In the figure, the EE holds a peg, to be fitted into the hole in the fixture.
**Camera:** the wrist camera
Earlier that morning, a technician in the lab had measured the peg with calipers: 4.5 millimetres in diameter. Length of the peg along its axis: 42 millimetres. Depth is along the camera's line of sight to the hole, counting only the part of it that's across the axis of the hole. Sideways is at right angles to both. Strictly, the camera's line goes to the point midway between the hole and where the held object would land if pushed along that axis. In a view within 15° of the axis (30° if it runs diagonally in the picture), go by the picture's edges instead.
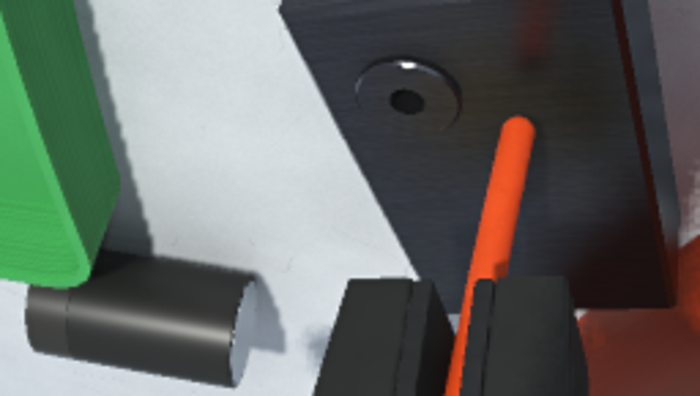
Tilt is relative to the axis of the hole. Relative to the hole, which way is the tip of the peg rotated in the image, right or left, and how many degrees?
Right, 2.3 degrees

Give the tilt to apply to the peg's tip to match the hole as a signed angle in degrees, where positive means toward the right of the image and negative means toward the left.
-2.3°

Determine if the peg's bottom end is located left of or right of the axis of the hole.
right

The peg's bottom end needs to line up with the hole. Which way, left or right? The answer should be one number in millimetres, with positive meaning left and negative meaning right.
+16

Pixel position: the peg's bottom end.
(520, 120)

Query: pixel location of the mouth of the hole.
(407, 102)

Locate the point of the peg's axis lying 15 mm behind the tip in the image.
(501, 210)

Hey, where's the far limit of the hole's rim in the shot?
(405, 114)

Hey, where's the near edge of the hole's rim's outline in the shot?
(409, 89)

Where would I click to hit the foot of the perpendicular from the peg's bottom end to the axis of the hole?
(402, 119)

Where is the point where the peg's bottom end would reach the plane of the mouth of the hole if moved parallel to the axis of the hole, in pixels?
(523, 103)

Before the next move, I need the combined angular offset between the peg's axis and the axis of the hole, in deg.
2.4
